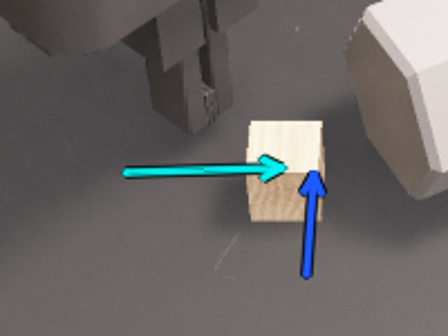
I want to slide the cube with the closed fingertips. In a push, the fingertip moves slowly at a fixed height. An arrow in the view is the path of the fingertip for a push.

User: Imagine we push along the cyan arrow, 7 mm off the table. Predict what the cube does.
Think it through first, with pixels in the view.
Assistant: The push goes from (126, 172) to (281, 167).
In the view, it goes mostly right.
The center of mass is at (286, 170). Projected to the push's height, it's at (287, 182).
The push's line passes above the center of mass.
Pushing right, above the center of mass, turns it clockwise.
Answer: It slides, and turns clockwise by about 40° (seen from above).
